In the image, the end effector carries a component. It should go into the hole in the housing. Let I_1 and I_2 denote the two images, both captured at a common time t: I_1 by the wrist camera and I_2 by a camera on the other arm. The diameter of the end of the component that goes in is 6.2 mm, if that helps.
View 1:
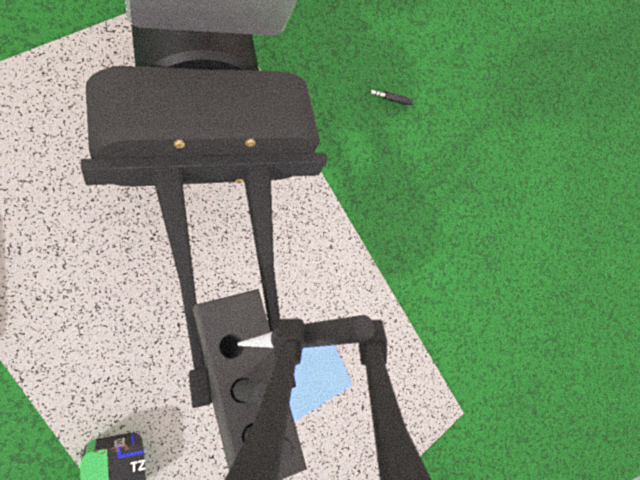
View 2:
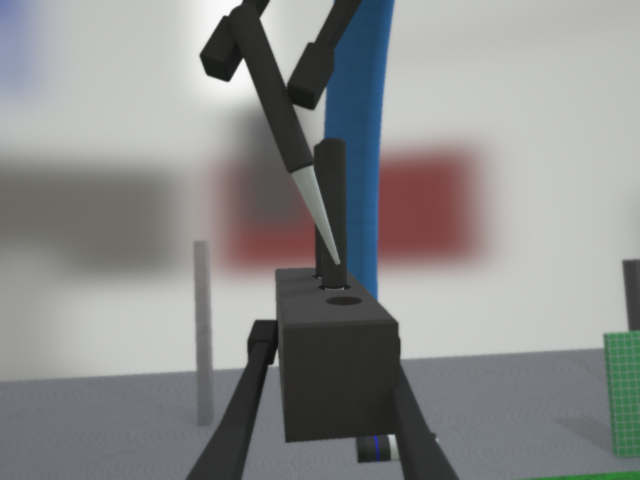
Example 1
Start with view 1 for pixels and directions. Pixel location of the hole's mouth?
(231, 346)

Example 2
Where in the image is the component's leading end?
(239, 343)

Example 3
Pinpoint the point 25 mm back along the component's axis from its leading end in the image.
(274, 339)

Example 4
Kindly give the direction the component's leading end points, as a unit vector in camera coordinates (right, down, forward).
[-0.64, 0.23, 0.74]

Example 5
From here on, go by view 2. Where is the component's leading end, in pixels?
(338, 263)

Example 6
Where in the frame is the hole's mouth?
(343, 300)

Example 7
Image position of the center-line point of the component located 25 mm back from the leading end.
(305, 179)

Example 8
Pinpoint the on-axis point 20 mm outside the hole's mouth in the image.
(343, 229)

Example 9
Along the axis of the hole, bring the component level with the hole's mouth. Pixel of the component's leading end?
(338, 300)

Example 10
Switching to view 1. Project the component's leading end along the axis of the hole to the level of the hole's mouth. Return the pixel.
(235, 345)

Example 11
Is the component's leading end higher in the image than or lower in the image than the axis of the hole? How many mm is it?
0.3 mm higher

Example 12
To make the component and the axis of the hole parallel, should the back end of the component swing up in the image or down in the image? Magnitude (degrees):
0.5° down

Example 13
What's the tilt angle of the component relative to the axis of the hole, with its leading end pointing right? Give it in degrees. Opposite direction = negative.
-20.4

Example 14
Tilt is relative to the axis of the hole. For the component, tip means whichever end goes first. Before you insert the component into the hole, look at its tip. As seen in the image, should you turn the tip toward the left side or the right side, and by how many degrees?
The right side, 20.4 degrees

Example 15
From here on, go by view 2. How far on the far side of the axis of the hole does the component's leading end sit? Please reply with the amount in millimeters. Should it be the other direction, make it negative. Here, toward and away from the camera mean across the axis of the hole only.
-0.1

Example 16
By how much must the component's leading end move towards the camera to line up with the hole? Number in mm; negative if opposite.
-0.1

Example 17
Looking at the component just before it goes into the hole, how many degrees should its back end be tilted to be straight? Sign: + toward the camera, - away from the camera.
+2.7°

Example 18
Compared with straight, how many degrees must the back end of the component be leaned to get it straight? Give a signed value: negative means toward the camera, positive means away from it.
-2.7°
